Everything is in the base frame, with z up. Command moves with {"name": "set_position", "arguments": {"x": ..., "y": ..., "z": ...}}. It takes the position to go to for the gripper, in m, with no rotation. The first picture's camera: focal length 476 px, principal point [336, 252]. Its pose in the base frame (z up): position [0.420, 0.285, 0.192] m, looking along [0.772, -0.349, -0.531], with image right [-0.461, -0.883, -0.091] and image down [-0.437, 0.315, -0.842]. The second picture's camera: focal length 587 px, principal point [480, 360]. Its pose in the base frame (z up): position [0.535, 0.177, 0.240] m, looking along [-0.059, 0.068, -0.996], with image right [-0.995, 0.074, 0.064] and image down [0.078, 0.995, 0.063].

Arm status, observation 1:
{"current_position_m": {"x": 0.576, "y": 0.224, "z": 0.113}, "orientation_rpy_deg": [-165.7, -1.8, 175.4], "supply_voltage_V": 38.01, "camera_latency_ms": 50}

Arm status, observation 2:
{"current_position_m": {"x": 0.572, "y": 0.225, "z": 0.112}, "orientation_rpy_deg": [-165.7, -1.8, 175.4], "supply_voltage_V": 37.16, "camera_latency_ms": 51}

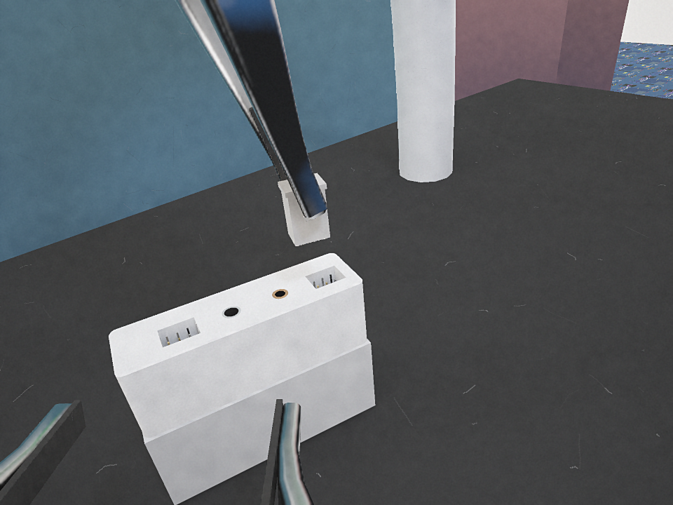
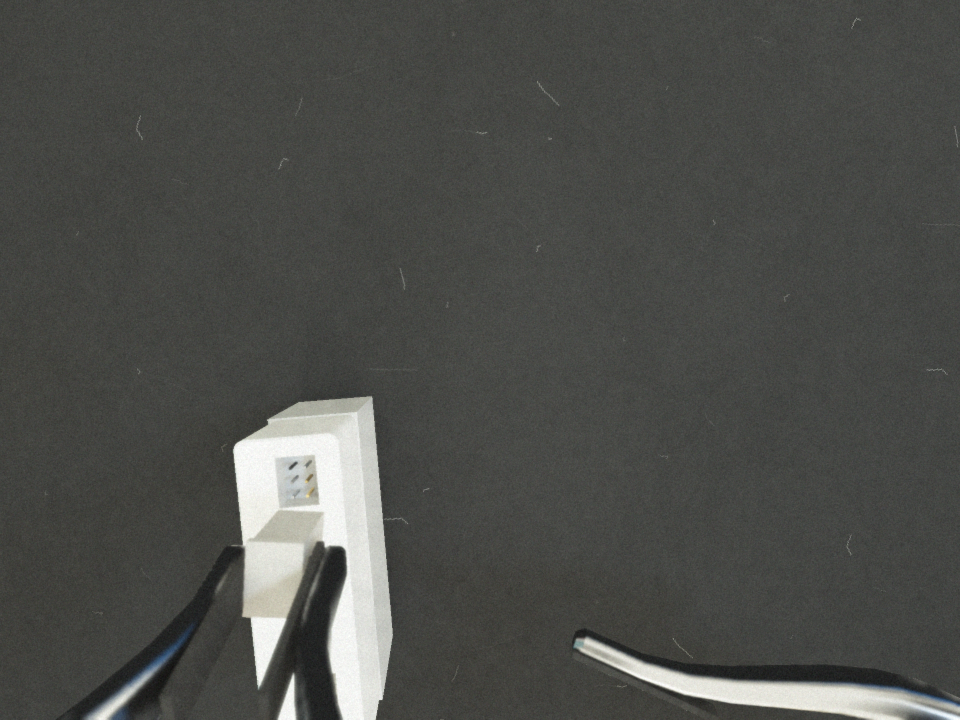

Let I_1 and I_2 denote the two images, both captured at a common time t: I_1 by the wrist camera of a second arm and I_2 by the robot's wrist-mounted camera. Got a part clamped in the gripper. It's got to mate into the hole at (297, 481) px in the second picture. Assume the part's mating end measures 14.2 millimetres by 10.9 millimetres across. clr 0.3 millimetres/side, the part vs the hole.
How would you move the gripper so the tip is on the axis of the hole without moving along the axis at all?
{"name": "set_position", "arguments": {"x": 0.579, "y": 0.218, "z": 0.112}}
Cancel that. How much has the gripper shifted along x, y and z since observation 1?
{"x": -0.004, "y": 0.001, "z": -0.001}
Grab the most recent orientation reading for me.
[-165.7, -1.8, 175.4]
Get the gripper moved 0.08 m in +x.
{"name": "set_position", "arguments": {"x": 0.652, "y": 0.225, "z": 0.112}}
